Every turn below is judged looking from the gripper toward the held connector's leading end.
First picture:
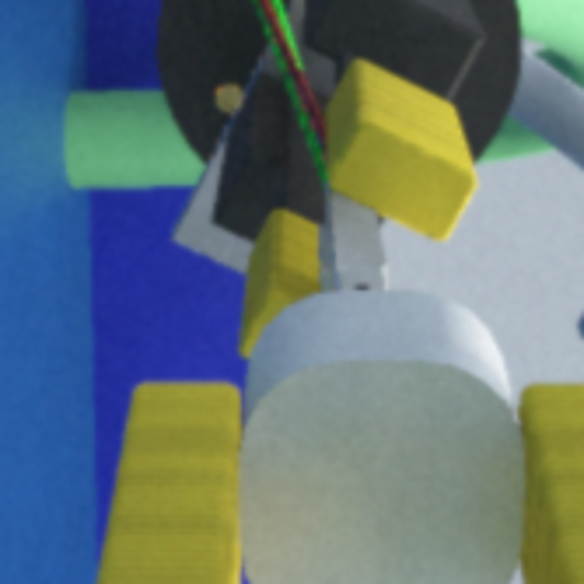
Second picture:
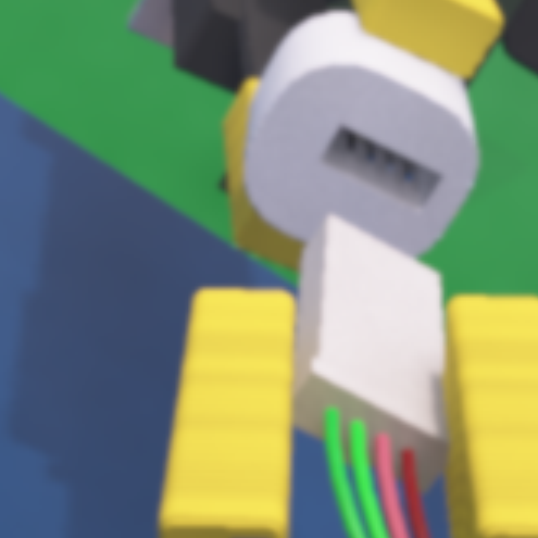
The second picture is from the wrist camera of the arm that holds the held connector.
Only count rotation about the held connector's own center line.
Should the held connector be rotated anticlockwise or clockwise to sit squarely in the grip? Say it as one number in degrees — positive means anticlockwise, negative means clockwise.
+29.7
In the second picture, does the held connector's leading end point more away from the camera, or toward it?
Away
